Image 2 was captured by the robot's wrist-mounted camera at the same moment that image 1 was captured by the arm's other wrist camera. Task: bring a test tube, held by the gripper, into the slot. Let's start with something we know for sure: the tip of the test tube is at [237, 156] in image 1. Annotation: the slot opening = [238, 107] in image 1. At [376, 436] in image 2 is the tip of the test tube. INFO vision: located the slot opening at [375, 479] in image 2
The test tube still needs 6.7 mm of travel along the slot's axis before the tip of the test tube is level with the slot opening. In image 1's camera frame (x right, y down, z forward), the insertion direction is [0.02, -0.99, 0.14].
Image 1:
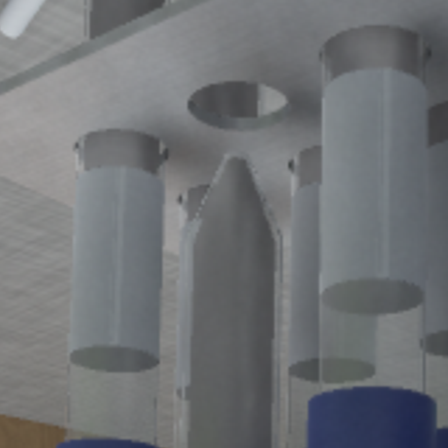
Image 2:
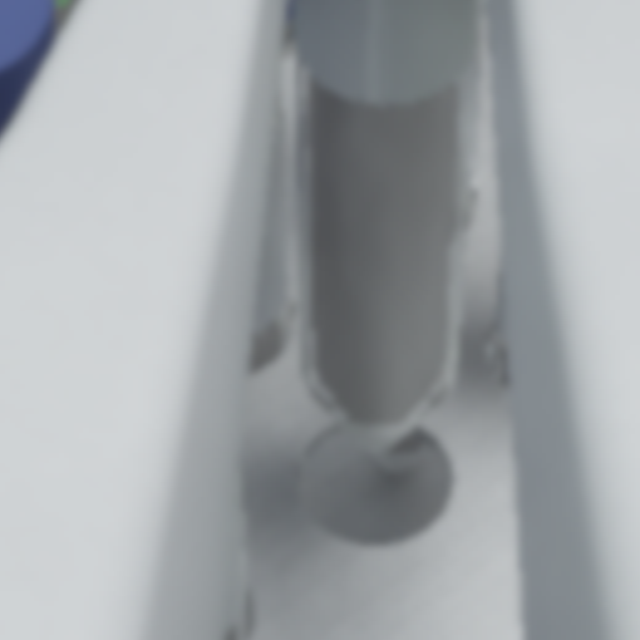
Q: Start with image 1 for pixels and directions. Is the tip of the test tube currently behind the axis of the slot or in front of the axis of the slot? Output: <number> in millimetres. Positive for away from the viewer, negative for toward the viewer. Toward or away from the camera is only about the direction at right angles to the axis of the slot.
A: 0.0
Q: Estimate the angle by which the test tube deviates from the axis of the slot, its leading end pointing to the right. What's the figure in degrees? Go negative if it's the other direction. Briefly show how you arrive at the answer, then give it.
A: Leading end at [237, 156]
30 mm back along its center line: [231, 381]
If it were straight, that would be at [231, 381]
The difference has a component of 0.0 px to the left
At about 7.93 px/mm, that's 0.0 / 7.93 = 0.0 mm
Its rear end leans asin(0.0 / 30) = 0° that way
So: 0
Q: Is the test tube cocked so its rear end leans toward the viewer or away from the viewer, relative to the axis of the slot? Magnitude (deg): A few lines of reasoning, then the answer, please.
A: If it were straight, the test tube would be seen about 65° from end-on
It's seen about 65° from end-on
Its rear end leans 65 - 65 = 0°
So: 0 degrees
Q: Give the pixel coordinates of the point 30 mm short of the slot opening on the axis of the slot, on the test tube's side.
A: [232, 329]
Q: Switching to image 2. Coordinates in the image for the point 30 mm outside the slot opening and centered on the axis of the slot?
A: [379, 271]
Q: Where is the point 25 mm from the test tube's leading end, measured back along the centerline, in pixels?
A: [380, 257]
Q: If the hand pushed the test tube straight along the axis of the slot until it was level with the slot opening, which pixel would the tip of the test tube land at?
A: [375, 479]
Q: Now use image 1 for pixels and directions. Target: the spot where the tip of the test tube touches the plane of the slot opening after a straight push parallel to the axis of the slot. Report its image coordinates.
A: [238, 107]
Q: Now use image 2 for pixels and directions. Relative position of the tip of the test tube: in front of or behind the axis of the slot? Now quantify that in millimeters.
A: 0.0 mm
